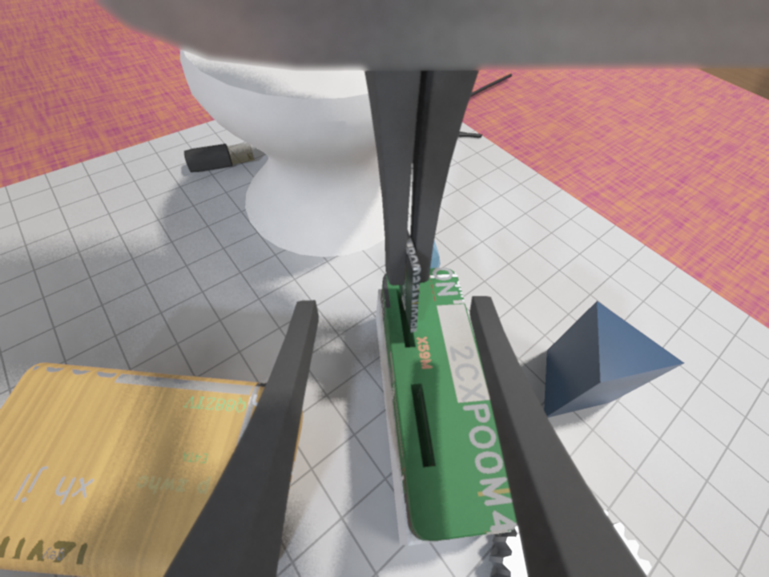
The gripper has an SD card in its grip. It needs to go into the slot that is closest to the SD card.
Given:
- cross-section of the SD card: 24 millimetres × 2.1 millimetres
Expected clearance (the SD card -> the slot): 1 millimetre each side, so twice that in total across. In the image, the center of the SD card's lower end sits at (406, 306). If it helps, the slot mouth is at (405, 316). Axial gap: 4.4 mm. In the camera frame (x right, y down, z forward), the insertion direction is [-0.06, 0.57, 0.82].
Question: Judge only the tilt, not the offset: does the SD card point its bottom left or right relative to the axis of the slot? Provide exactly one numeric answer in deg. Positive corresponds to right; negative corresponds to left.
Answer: 7

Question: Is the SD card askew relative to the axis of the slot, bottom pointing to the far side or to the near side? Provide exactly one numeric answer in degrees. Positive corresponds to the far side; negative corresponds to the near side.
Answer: -8

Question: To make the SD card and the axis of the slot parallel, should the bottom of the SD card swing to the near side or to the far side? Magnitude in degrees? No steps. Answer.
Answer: 8° to the far side

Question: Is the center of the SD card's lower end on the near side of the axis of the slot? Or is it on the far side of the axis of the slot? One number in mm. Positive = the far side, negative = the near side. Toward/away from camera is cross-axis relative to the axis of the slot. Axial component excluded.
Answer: 2

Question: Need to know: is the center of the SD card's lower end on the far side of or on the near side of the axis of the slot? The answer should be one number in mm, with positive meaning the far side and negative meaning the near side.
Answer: 2

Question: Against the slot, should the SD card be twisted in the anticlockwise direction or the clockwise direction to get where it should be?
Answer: clockwise

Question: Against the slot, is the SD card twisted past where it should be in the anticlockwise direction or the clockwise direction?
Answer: anticlockwise
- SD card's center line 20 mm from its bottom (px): (408, 269)
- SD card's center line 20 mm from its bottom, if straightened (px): (413, 276)
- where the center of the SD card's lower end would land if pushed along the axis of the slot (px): (405, 312)
